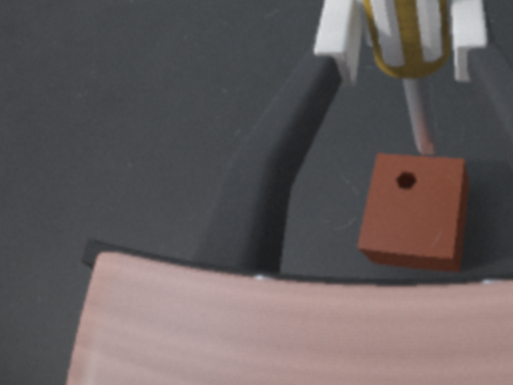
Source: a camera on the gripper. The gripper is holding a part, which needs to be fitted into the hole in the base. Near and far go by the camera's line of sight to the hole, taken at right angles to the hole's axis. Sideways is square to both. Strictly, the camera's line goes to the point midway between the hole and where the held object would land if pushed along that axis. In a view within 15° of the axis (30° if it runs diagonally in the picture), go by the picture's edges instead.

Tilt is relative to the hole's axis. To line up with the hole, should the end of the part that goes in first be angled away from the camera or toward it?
away
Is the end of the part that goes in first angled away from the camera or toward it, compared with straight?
toward
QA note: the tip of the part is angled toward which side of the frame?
Left
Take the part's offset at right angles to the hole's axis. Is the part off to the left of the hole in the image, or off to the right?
It's off to the right.
